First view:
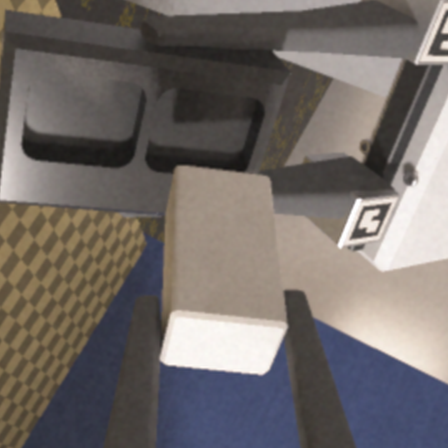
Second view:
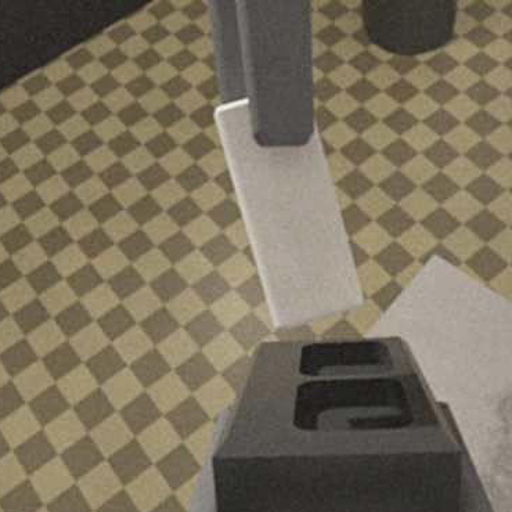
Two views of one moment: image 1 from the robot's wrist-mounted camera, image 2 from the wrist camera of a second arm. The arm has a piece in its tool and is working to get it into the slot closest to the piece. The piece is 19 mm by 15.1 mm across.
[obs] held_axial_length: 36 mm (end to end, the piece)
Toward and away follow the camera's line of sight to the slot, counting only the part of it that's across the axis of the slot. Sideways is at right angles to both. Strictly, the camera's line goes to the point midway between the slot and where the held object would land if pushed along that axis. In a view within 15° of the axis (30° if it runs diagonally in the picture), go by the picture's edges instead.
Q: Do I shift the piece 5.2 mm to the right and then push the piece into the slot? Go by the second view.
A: Not yet. Tilt the piece's tail end 13° to the right and 10° nearer to the camera, pivoting on its tip. Turn it 5° clockwise, as seen from its tail end. Then make that move, and push it straight in.
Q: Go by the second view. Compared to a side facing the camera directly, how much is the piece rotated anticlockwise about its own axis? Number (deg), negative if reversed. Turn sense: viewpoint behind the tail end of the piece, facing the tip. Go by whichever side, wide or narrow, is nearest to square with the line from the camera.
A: +2
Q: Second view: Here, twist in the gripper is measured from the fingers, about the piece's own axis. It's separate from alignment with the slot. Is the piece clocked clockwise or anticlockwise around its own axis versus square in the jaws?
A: clockwise
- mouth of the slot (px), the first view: (204,135)
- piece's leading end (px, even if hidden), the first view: (216,195)
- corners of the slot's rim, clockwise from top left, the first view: (161,86), (269,100), (244,180), (141,171)
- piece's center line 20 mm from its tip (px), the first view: (219,270)
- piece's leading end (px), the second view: (318,316)
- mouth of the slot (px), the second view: (350,401)
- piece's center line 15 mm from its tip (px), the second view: (294,233)
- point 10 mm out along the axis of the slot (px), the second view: (349,349)
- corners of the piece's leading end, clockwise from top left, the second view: (281,323), (349,304), (361,307), (280,330)
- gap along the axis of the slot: 16.2 mm
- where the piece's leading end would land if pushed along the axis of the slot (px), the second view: (322,402)
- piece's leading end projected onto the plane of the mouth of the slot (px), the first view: (198,156)
